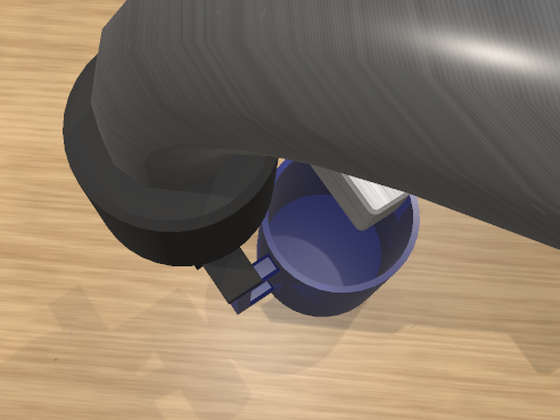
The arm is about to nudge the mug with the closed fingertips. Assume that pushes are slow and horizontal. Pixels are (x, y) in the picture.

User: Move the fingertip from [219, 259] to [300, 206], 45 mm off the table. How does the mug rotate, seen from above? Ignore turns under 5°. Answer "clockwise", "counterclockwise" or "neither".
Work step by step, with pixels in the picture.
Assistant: In the picture, it goes mostly right.
The center of mass is at [320, 243].
The push's line passes above the center of mass.
Pushing right, above the center of mass, turns it clockwise.
Answer: clockwise
